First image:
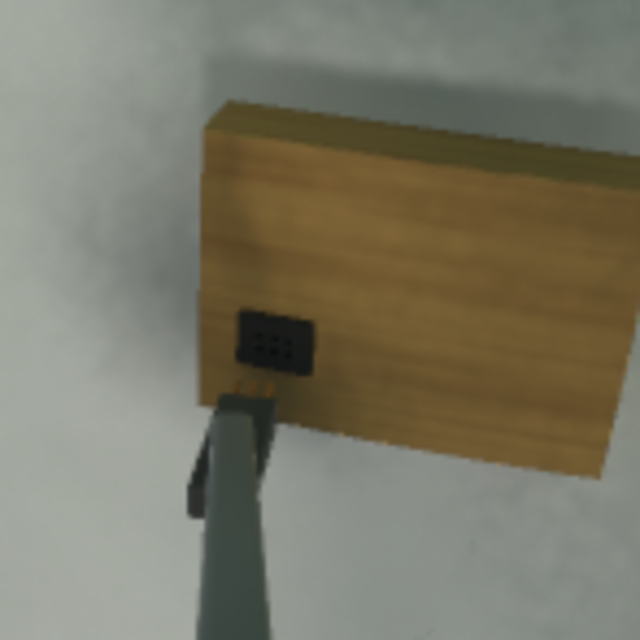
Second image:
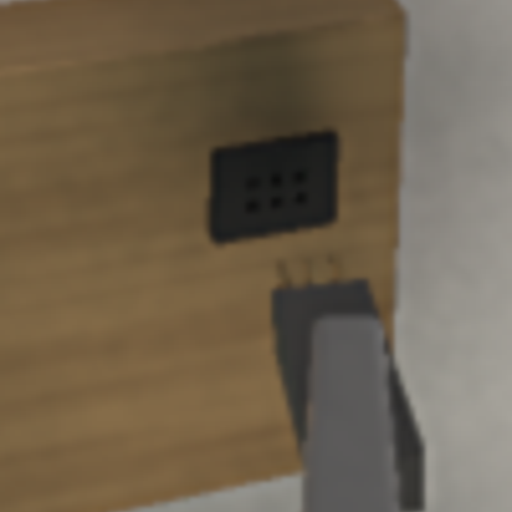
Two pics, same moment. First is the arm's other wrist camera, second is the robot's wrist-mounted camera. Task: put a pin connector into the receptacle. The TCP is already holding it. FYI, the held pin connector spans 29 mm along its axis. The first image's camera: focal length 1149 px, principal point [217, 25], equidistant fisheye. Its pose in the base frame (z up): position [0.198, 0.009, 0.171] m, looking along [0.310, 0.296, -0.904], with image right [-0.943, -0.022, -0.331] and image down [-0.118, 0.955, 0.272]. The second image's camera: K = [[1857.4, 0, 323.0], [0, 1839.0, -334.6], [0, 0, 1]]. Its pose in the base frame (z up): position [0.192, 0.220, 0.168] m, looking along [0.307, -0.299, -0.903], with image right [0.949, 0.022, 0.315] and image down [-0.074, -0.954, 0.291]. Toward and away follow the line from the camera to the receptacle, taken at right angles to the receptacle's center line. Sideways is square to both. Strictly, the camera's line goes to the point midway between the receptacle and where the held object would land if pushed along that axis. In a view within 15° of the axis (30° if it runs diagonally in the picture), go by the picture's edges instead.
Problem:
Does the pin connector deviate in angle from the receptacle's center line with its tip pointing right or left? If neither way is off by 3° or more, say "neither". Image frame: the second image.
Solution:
Right

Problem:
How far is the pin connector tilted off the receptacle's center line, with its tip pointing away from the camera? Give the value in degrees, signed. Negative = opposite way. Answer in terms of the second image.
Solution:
4

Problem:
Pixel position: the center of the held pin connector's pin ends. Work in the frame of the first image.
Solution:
[255, 389]

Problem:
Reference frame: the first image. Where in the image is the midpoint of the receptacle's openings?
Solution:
[273, 345]

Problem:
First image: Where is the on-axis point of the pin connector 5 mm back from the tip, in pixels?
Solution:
[249, 408]

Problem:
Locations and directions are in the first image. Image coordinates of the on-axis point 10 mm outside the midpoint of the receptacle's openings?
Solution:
[255, 377]

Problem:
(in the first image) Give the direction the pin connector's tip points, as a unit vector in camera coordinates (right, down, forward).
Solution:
[0.20, -0.29, 0.94]

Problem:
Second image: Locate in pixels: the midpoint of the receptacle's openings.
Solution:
[276, 192]

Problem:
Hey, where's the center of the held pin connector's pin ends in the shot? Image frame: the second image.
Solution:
[308, 273]

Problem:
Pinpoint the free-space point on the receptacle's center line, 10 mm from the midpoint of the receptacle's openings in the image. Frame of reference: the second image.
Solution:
[307, 249]

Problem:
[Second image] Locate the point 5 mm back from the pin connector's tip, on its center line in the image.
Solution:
[318, 306]

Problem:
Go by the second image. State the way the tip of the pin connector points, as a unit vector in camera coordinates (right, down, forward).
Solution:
[-0.18, -0.29, 0.94]

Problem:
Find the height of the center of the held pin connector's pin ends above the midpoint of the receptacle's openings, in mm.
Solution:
13.4

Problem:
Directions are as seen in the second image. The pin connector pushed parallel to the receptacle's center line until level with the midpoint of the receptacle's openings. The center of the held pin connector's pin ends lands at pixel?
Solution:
[266, 194]

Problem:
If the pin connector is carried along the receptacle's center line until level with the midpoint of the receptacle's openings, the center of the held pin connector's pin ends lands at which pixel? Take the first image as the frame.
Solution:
[279, 346]
